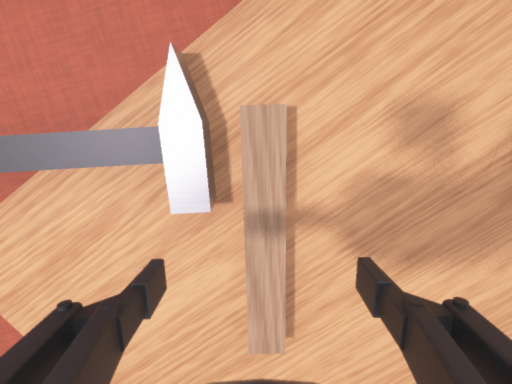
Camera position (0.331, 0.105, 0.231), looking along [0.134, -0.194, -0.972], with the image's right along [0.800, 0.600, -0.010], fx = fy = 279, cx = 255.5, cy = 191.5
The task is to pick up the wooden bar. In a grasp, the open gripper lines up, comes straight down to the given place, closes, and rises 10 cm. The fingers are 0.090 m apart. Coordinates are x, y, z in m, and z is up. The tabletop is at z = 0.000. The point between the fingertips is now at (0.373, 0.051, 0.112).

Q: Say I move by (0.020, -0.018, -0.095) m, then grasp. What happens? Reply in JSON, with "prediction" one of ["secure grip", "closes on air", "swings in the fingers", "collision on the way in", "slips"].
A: {"prediction": "secure grip"}

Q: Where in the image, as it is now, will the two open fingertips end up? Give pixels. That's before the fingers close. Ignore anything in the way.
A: (212, 243) and (321, 242)

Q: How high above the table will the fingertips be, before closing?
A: 0.017 m
